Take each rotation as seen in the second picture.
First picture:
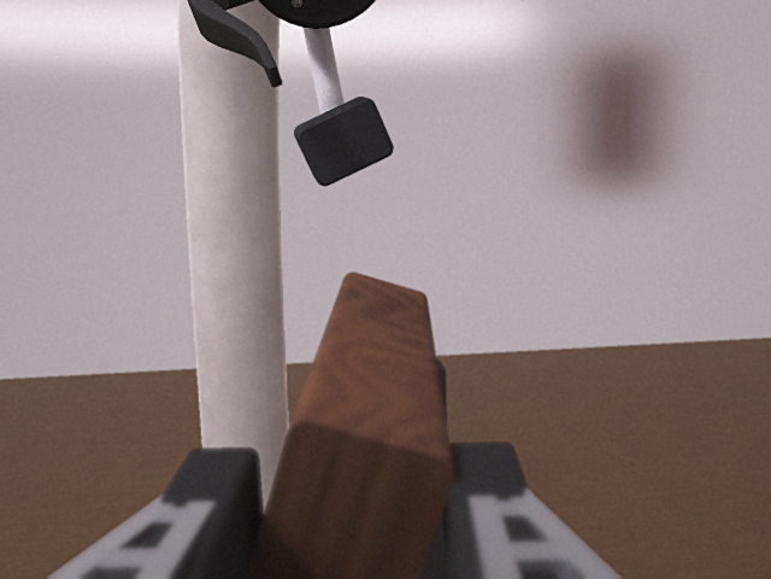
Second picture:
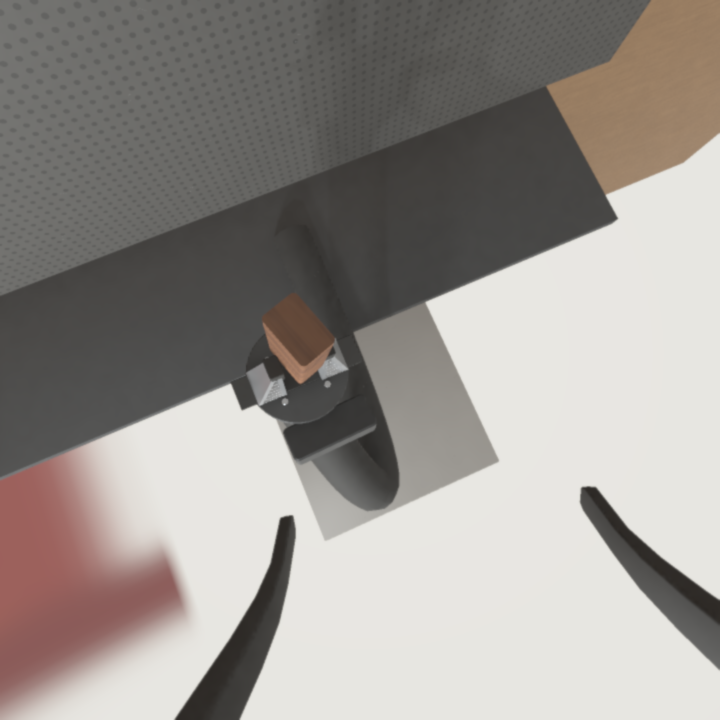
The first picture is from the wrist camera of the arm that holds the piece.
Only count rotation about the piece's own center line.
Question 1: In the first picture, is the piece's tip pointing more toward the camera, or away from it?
away
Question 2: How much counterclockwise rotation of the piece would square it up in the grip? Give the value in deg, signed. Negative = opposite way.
-18
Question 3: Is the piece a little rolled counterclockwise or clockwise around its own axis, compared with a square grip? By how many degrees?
counterclockwise, 18°
